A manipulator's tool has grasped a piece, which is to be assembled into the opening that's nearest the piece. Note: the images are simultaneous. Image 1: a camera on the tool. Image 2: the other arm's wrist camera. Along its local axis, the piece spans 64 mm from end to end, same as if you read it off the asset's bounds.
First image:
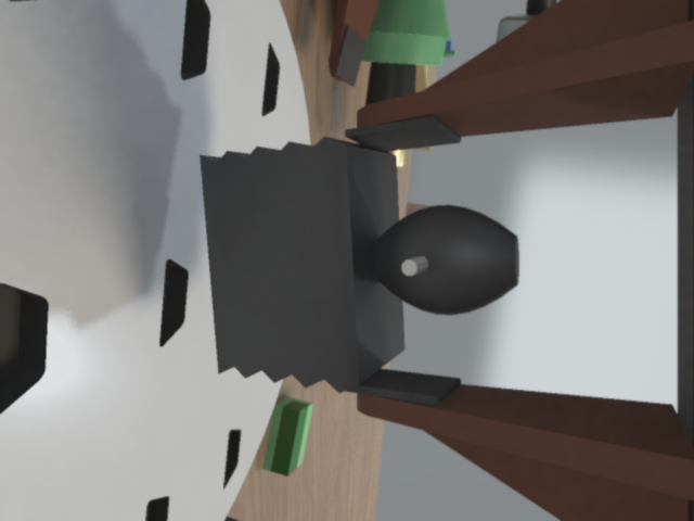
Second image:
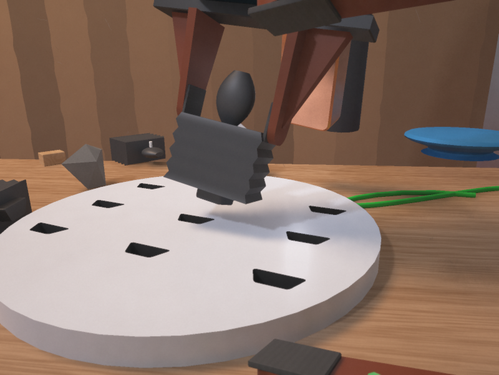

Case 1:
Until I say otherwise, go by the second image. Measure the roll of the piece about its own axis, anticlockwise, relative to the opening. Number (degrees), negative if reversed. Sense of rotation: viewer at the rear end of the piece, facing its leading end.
2

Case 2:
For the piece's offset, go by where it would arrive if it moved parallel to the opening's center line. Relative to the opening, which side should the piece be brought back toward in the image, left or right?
Left

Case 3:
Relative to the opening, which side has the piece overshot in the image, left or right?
Right

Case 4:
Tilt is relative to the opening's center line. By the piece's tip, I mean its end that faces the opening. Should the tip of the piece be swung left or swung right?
It should be swung right.

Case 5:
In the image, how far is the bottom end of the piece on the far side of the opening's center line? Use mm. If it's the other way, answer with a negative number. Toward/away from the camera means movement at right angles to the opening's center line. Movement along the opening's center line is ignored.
-7.0

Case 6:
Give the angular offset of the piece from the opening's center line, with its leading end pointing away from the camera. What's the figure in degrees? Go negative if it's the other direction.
-6
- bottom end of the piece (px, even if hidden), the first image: x=227, y=260
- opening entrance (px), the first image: x=175, y=300
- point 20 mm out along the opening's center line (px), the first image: x=250, y=316
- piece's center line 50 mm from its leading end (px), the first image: x=437, y=260
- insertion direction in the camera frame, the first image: [-0.96, -0.16, 0.25]
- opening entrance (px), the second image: x=193, y=219
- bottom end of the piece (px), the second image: x=211, y=200
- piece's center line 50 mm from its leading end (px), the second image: x=234, y=100
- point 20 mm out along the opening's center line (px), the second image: x=191, y=182
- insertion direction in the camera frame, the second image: [0.01, 0.96, 0.29]
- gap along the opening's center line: 12.4 mm
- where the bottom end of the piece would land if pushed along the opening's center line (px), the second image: x=211, y=223
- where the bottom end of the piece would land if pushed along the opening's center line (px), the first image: x=181, y=252

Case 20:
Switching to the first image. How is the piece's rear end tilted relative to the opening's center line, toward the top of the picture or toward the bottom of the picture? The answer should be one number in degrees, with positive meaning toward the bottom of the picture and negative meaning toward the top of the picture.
-7
